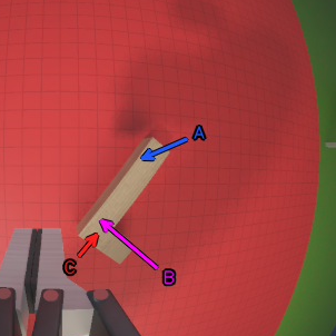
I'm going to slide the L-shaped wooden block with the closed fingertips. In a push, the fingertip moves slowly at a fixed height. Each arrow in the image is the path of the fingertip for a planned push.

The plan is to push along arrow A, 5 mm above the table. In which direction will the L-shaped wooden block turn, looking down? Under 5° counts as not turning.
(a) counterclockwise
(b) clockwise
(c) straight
a
